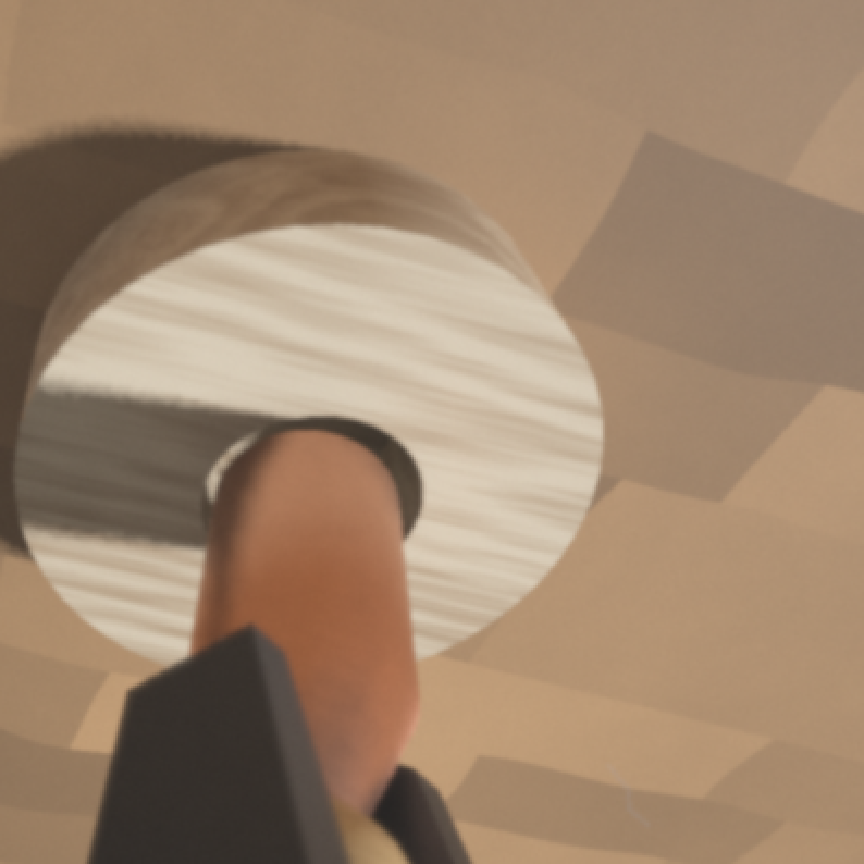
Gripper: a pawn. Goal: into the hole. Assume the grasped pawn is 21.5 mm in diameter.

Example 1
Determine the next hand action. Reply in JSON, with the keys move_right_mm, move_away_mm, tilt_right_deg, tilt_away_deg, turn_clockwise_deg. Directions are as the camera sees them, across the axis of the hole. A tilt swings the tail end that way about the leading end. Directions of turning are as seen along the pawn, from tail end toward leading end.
{"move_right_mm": 0.8, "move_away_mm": 2.1, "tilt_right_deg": 6, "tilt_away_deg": 6, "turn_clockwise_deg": 0}
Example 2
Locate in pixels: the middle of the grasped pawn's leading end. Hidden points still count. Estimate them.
[305, 507]
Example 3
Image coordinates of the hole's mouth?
[311, 506]
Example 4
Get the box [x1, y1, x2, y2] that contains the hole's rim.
[201, 416, 423, 585]
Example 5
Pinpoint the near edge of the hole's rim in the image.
[296, 417]
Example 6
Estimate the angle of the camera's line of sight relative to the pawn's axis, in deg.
35
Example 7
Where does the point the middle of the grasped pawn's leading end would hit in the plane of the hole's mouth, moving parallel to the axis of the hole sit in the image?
[303, 494]
